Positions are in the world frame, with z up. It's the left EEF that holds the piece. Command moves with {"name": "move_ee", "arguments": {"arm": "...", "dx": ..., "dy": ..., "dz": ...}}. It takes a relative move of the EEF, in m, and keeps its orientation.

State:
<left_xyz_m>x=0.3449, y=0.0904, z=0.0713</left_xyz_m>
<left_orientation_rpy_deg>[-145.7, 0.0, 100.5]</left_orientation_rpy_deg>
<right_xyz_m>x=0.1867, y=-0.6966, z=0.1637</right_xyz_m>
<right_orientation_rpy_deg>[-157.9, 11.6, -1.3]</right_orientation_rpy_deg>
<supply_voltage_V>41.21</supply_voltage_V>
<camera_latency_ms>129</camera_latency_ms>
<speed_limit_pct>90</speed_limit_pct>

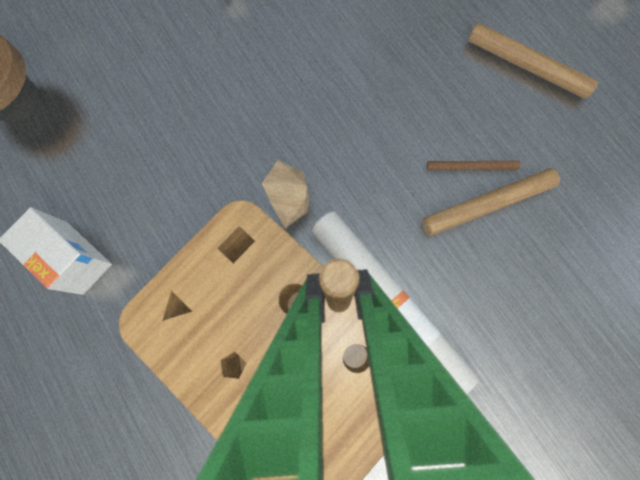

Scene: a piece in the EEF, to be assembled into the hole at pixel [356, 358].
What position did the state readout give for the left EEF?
x=0.3449, y=0.0904, z=0.0713

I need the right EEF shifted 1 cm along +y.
{"name": "move_ee", "arguments": {"arm": "right", "dx": 0.0000, "dy": 0.0100, "dz": 0.0000}}
